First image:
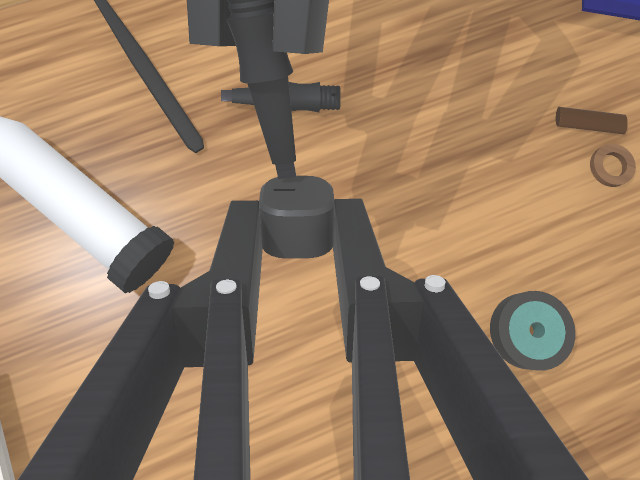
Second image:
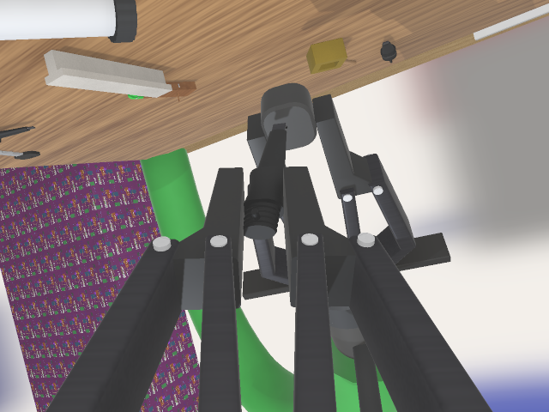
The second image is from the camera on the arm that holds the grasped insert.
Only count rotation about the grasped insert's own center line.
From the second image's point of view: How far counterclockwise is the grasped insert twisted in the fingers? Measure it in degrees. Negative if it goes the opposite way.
+15

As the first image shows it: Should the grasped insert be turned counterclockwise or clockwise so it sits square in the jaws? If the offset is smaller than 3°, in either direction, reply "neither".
Clockwise
